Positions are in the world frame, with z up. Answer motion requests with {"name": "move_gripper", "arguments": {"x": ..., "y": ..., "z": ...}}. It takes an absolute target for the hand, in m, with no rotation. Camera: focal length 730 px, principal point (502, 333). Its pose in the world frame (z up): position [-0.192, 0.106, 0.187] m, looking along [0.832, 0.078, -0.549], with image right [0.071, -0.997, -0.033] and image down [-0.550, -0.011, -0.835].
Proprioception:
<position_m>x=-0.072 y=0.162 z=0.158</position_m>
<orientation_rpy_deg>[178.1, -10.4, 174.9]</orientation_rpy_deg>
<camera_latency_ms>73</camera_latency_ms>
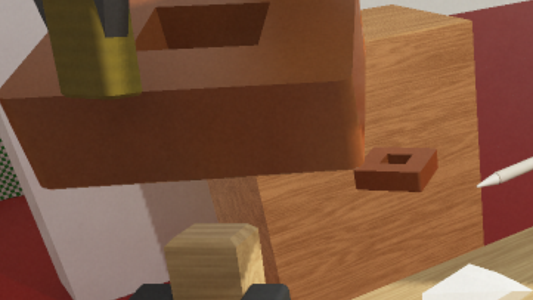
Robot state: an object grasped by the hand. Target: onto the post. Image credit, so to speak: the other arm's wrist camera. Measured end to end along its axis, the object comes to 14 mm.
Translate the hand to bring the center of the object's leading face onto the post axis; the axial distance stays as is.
{"name": "move_gripper", "arguments": {"x": -0.083, "y": 0.163, "z": 0.160}}
